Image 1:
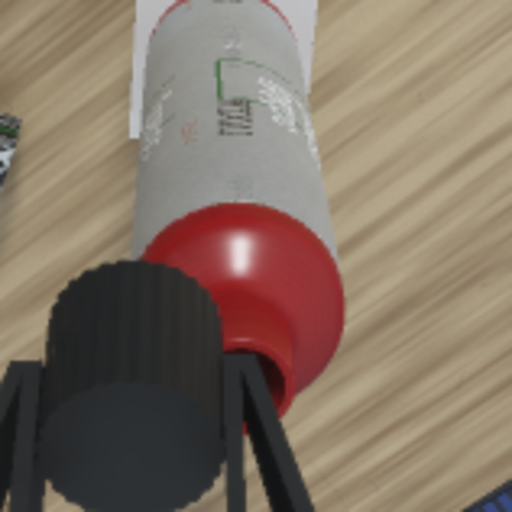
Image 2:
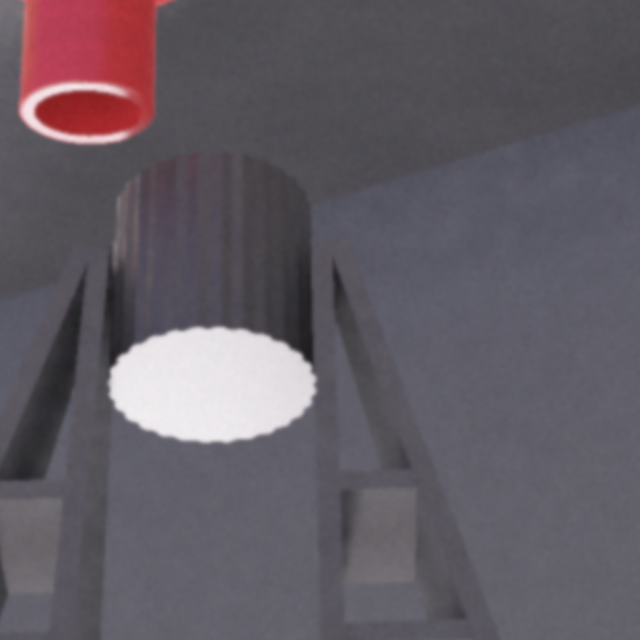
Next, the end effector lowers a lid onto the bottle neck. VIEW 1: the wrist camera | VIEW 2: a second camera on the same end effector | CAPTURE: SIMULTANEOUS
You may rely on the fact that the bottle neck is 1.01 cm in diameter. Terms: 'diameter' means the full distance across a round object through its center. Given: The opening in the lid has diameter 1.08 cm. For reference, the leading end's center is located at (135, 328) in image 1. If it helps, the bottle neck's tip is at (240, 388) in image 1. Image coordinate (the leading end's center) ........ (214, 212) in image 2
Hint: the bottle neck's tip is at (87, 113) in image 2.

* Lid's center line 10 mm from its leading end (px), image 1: (132, 402)
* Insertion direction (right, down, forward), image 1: [-0.02, -0.41, 0.91]
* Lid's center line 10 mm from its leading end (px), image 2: (213, 316)
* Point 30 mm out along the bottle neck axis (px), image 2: (75, 496)
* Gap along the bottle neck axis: 0.46 cm
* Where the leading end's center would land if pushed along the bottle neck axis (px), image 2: (214, 159)
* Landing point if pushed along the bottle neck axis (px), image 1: (136, 306)

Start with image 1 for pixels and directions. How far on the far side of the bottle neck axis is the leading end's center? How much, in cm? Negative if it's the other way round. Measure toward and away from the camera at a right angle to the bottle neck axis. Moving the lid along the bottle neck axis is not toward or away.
-0.83

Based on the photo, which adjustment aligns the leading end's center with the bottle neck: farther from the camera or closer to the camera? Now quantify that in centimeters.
0.83 cm farther

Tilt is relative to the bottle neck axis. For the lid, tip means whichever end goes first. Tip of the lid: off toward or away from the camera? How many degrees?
Toward, 13°

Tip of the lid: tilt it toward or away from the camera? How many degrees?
Away, 13°

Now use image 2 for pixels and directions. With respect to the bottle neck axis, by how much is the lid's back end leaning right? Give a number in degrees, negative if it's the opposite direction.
-1

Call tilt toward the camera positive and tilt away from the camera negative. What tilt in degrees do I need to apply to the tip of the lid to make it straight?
+13°
